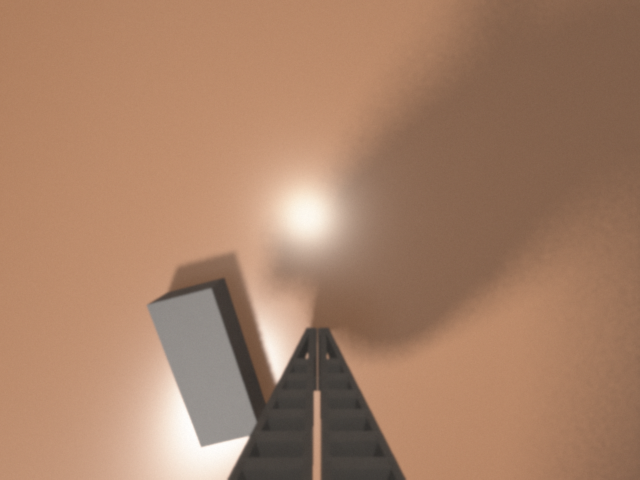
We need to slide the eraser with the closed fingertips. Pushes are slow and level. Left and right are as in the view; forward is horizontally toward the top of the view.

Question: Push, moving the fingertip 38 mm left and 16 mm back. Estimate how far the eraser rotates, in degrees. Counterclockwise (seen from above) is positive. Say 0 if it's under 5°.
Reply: -33

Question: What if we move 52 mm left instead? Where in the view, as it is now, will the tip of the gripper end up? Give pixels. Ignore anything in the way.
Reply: [182, 334]

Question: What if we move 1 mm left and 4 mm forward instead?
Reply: [313, 323]

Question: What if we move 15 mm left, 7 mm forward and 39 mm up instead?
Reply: [251, 392]
